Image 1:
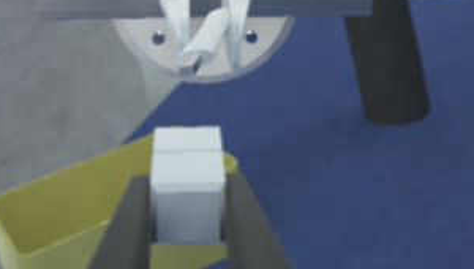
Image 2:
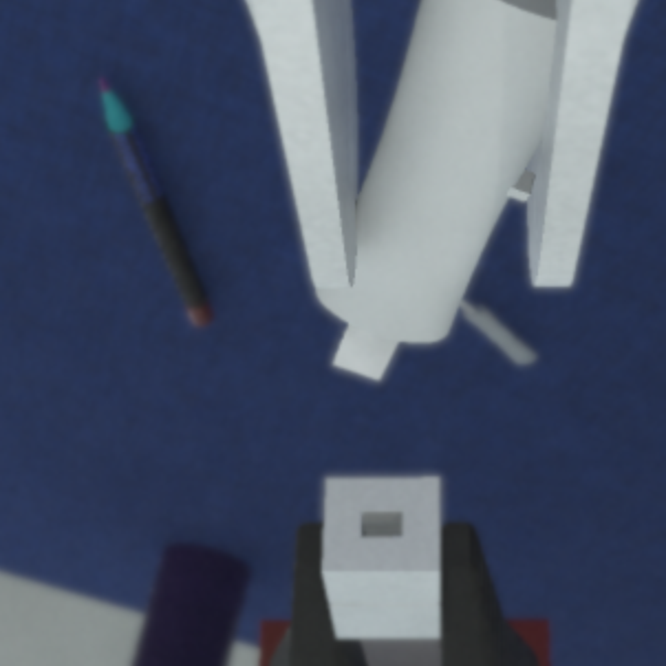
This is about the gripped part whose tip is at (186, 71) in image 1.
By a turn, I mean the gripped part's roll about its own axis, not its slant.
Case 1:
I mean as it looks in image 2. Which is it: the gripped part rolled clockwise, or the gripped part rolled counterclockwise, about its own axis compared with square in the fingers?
clockwise

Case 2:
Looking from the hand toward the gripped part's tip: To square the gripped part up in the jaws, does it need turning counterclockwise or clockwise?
counterclockwise

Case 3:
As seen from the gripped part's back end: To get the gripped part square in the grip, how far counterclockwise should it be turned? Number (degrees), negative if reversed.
14

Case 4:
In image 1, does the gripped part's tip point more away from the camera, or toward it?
toward
